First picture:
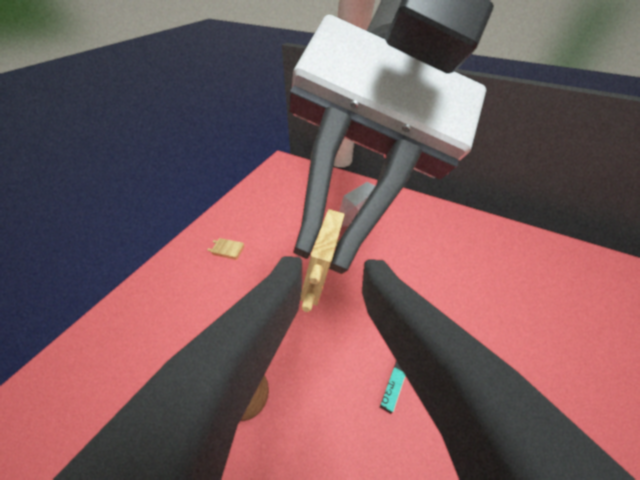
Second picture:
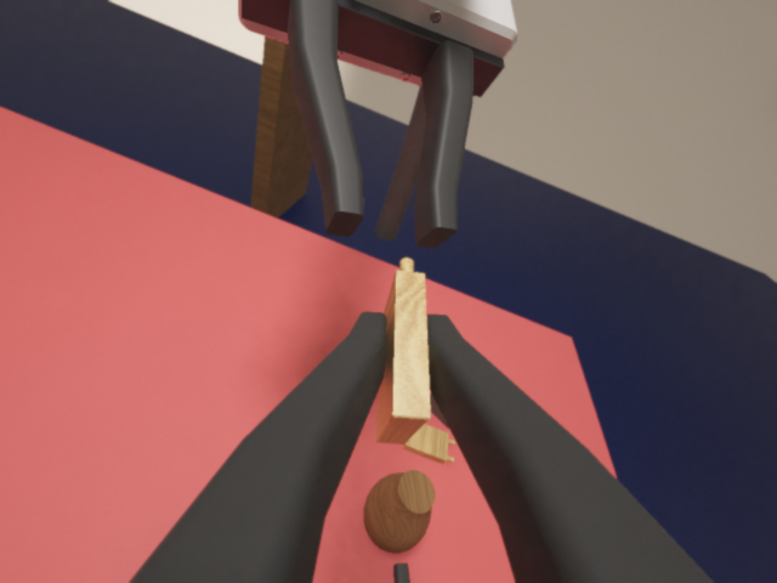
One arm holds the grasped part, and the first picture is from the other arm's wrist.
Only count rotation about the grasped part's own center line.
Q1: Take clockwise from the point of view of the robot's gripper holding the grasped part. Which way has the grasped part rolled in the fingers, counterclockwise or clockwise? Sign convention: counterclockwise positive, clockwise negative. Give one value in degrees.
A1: -8.4

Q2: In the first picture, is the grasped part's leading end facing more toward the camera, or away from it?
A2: toward

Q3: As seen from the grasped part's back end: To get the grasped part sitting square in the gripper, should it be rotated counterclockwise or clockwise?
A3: counterclockwise

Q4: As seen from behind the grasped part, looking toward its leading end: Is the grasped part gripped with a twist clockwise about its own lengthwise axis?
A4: yes

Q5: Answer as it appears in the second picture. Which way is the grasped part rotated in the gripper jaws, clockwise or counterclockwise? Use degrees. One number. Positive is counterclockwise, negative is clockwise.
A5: -8.4
